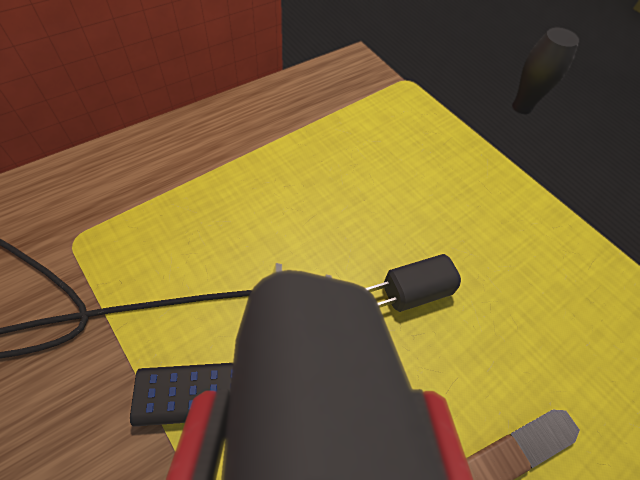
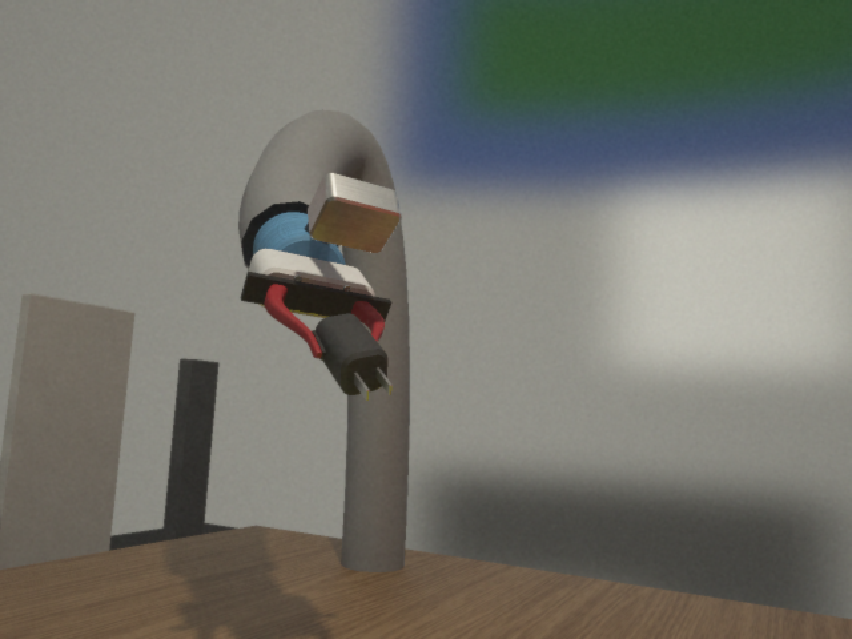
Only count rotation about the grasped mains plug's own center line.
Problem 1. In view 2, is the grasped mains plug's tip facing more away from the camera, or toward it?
Toward
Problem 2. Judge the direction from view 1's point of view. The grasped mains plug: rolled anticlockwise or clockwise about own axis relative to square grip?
Clockwise
